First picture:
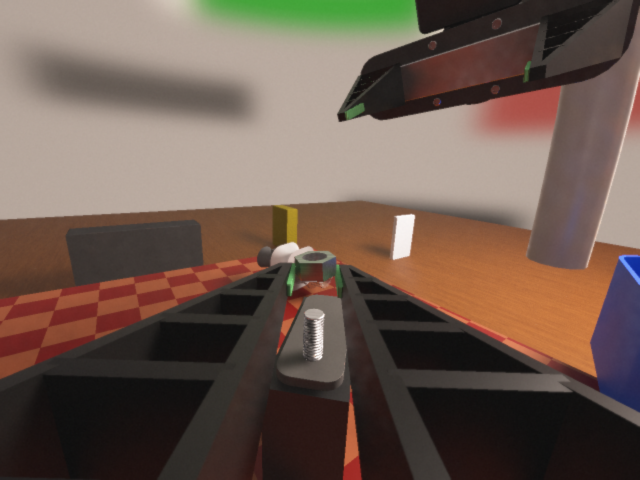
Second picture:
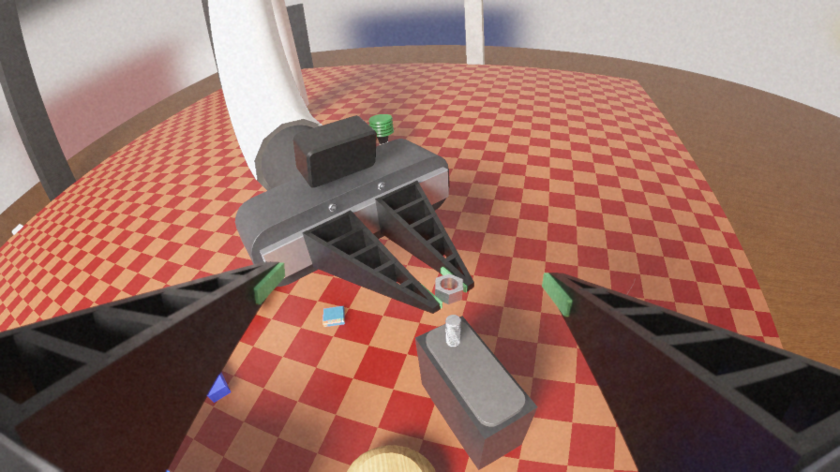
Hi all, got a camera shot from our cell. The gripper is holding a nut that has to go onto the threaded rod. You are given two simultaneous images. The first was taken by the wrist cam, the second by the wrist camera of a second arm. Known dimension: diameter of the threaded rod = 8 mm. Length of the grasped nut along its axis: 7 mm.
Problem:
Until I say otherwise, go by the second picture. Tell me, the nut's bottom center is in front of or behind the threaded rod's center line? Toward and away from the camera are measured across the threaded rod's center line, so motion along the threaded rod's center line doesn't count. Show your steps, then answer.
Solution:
The second picture: bottom at (448, 294), threaded rod at (453, 320)
The first picture: bottom at (316, 274), threaded rod at (314, 313)
Let g be the gap along the axis, d the offset away from the second picture's camera, and s the offset to the right in the second picture
s ≈ -2.1 mm
In the second picture it looks 12.5 mm out along the axis: 0.63 g + 0.78 d + 0.01 s = 12.5
In the first picture it looks 13.1 mm out along the axis: 0.86 g - 0.39 d + 0.32 s = 13.1
Solving: g = 17.0 mm, d = 2.3 mm
So: behind

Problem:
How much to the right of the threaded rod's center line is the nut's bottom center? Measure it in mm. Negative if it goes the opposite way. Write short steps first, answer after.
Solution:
Bottom at (448, 294), threaded rod at (453, 320)
Gap along the axis ≈ 17.0 mm
Pushed straight on, it lands at (449, 316)
Its miss has a component of 4.1 px to the left
Scale that way ≈ 1.96 px/mm
Offset = 4.1 / 1.96 = 2.1 mm
So: -2.1
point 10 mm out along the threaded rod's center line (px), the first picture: (315, 289)
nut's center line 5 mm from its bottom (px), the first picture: (315, 261)
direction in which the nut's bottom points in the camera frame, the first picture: [0.06, 0.96, 0.26]
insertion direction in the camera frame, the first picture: [-0.04, 0.96, 0.26]
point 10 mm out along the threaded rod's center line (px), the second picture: (452, 307)
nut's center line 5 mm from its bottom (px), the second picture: (448, 286)
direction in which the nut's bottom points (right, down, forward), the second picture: [-0.01, 0.82, 0.57]
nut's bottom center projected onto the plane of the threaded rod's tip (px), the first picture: (314, 318)
